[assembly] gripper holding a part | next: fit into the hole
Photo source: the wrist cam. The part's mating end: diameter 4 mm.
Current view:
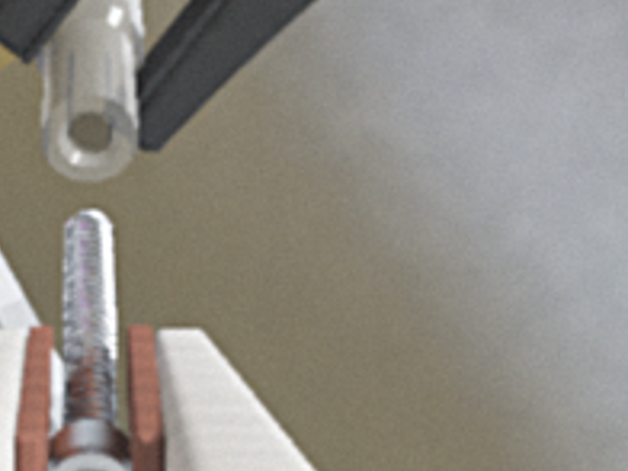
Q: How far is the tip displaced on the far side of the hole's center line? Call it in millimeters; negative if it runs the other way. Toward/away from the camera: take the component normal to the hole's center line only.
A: -4.1
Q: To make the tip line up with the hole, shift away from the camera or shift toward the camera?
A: away
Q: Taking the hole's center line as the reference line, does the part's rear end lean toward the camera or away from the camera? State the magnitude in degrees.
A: away, 1°
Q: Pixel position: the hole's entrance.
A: [89, 138]
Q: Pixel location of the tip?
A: [88, 229]
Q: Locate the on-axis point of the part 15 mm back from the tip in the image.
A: [88, 340]
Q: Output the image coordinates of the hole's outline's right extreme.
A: [113, 138]
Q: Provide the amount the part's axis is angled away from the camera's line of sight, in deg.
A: 33°
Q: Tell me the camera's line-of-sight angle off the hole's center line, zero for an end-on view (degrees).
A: 28°
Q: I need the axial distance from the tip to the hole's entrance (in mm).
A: 23.8 mm
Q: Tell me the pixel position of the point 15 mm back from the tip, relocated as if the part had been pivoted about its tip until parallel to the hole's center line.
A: [88, 338]
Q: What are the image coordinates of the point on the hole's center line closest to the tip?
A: [89, 270]
